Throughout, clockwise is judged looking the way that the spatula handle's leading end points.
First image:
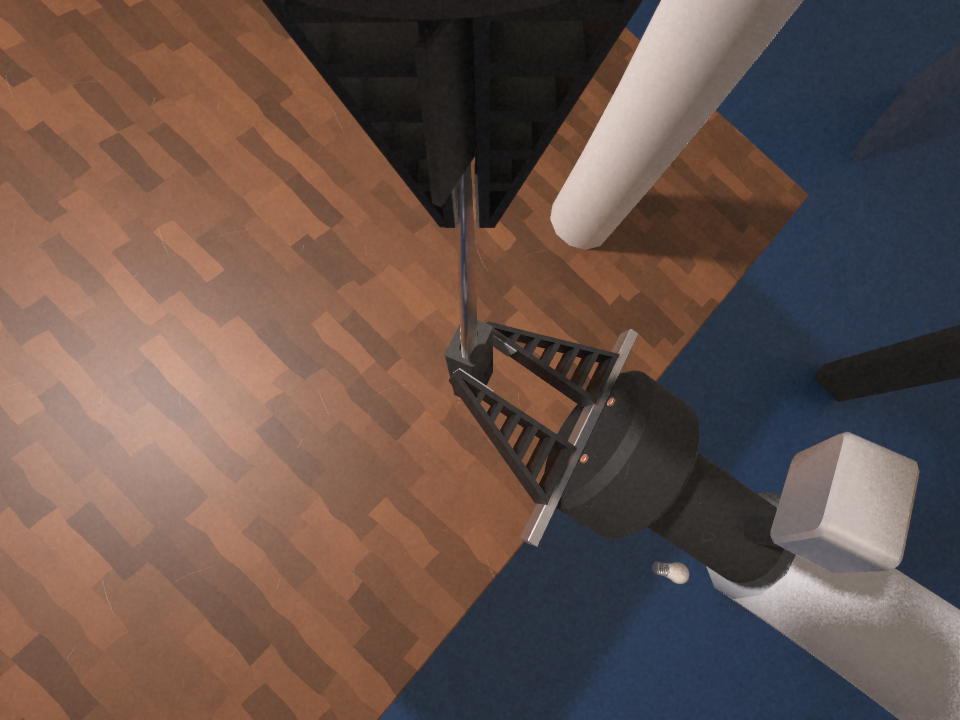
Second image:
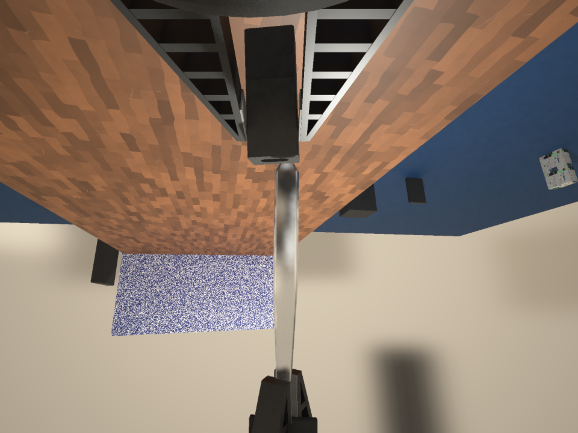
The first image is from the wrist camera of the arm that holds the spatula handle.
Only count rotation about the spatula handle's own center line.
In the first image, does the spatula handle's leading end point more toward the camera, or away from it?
Away
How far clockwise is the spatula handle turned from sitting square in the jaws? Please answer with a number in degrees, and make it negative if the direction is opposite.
24.9
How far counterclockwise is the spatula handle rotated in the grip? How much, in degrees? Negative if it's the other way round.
-24.9
